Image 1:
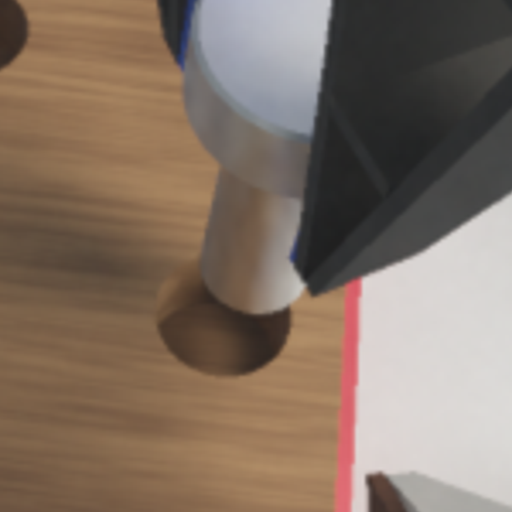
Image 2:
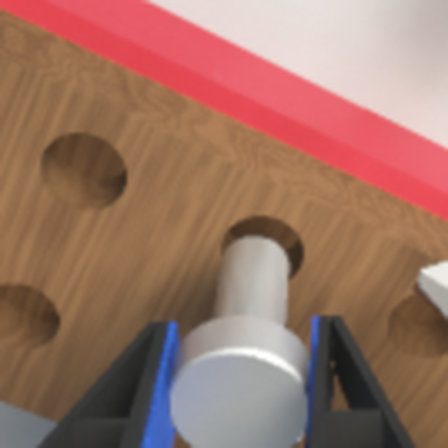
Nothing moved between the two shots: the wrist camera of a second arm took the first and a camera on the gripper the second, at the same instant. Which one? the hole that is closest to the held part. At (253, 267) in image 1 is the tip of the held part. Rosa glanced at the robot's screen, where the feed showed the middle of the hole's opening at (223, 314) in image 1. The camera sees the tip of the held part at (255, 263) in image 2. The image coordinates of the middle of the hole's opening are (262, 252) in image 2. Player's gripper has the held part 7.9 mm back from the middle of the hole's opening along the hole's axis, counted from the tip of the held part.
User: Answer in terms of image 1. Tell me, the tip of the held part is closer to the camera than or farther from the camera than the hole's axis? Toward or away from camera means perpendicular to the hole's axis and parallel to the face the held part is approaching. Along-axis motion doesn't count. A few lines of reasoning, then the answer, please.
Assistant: Image 1: tip at (253, 267), hole at (223, 314)
Image 2: tip at (255, 263), hole at (262, 252)
Let g be the gap along the axis, d the offset away from image 1's camera, and s the offset to the right in image 1
s ≈ 1.7 mm
In image 1 it looks 5.4 mm out along the axis: 0.46 g + 0.89 d - 0.01 s = 5.4
In image 2 it looks 2.0 mm out along the axis: 0.52 g - 0.42 d - 0.75 s = 2.0
Solving: g = 7.9 mm, d = 2.0 mm
Answer: Farther
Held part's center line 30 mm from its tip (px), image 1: (302, 99)
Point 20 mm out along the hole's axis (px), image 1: (248, 219)
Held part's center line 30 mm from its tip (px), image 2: (243, 370)
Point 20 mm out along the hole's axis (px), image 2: (254, 316)
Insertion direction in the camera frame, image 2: [0.02, -0.60, 0.80]
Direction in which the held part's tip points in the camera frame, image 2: [0.02, -0.60, 0.80]
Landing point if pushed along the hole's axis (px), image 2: (258, 239)
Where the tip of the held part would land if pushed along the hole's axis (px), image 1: (243, 302)
